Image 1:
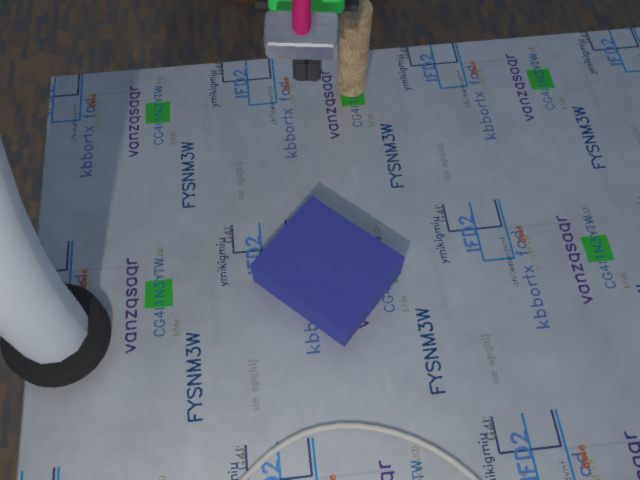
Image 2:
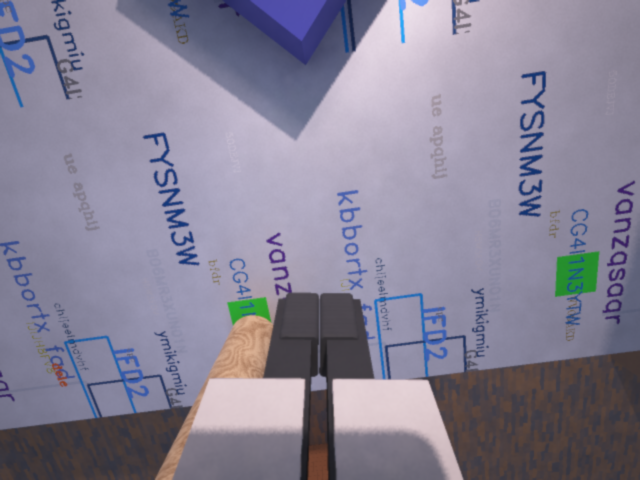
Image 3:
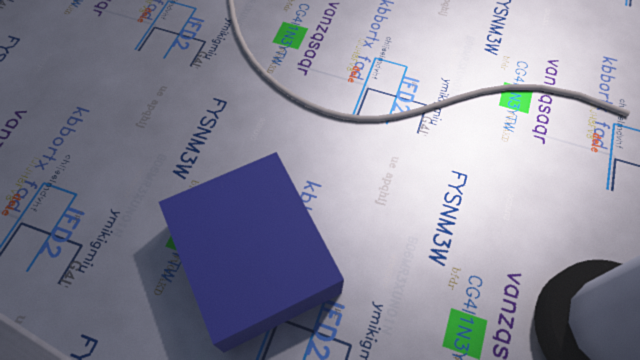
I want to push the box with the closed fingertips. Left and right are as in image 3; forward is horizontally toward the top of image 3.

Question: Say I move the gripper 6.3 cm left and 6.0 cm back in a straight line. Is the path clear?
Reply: No.
